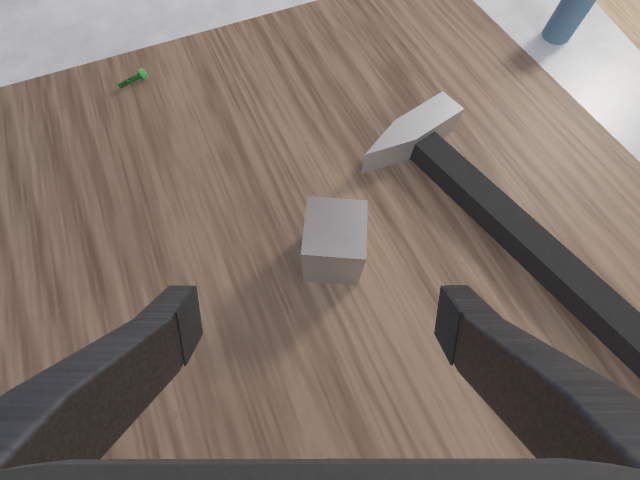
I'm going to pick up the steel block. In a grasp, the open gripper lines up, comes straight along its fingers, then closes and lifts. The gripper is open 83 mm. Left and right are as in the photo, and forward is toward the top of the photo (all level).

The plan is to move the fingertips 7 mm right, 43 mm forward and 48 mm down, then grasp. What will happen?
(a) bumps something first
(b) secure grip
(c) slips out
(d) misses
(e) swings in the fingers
b
